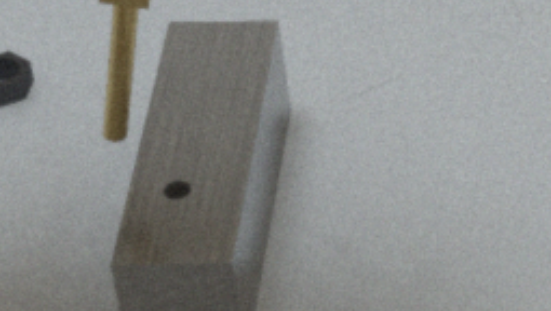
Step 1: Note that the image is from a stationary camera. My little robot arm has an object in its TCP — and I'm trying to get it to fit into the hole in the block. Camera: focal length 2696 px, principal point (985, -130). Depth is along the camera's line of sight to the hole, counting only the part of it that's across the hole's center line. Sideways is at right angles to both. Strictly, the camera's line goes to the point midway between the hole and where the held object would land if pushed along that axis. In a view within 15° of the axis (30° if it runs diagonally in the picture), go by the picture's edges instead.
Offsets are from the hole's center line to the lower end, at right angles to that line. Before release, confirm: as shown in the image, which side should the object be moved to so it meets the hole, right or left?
Right
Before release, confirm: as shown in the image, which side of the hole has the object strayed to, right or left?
Left
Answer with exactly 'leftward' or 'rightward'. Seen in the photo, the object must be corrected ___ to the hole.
rightward
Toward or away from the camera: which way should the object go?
Toward the camera
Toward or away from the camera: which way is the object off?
Away from the camera
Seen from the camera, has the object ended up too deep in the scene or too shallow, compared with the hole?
Too deep
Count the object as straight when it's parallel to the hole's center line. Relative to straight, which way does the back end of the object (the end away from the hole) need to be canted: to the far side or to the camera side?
Far side
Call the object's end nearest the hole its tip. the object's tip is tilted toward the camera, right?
no
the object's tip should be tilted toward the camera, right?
yes
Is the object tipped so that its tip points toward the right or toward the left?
Its tip points toward the left.
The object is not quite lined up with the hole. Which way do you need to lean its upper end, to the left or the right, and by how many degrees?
To the left, 11°
